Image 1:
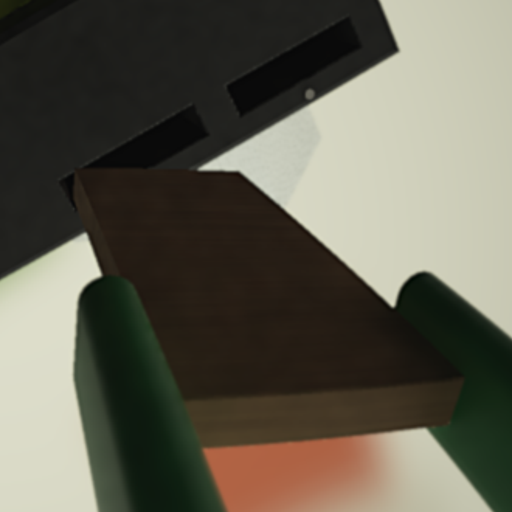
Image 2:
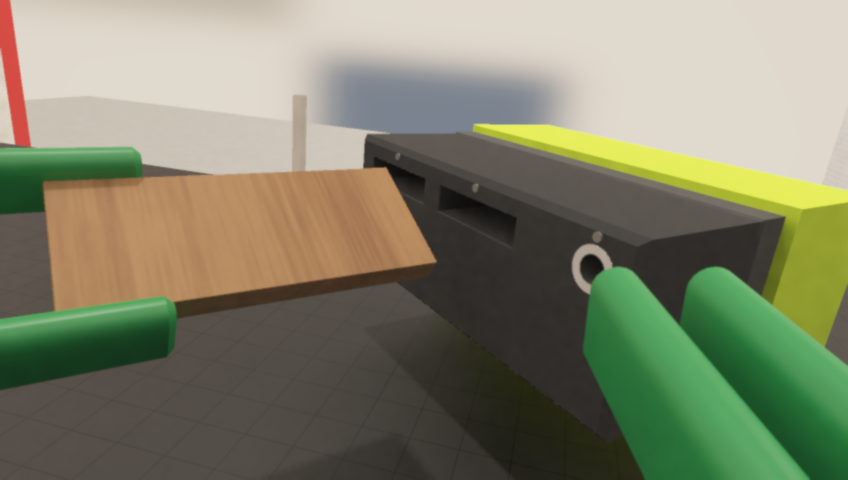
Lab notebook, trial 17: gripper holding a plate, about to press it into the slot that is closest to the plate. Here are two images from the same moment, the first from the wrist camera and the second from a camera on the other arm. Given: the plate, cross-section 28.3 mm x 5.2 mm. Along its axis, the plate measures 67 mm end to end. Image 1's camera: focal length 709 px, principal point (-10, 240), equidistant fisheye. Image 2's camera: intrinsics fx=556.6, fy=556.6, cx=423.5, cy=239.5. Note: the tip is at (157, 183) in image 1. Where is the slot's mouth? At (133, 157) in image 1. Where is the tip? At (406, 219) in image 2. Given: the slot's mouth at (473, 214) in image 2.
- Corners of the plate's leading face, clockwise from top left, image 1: (74, 167), (238, 170), (235, 199), (73, 198)
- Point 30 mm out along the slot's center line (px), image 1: (171, 207)
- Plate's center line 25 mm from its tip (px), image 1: (198, 236)
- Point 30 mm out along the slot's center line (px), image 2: (361, 225)
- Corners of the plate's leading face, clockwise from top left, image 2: (386, 167), (437, 261), (428, 276), (379, 183)
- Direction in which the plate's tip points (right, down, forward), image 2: [0.84, -0.10, 0.53]
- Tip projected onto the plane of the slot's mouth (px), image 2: (471, 213)
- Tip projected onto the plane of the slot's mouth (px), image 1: (136, 156)

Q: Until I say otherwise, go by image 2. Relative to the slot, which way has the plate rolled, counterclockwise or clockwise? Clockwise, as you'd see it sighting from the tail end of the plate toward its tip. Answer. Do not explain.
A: Clockwise

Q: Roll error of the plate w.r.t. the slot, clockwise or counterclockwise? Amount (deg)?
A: Clockwise, 31 degrees

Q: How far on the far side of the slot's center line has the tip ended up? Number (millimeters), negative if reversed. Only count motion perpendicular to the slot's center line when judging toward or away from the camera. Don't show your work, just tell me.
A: +0.5

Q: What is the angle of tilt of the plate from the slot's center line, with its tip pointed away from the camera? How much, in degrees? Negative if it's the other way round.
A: 0

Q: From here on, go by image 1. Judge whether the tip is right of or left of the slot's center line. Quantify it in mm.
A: Right, 0.5 mm
